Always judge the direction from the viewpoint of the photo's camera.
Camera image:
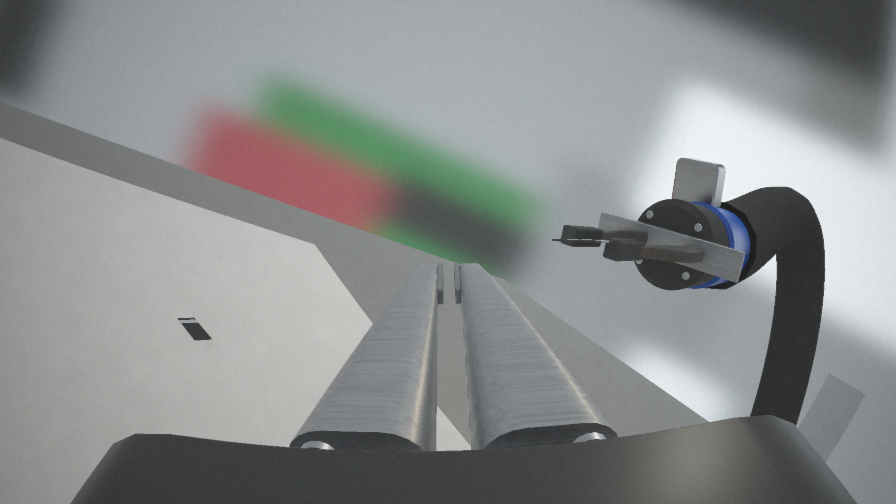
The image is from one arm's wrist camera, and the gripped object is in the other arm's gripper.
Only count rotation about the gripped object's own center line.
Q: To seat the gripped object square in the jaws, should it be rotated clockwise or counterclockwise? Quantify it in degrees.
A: 13° clockwise
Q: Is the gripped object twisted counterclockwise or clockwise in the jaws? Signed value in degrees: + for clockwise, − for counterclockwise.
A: -13
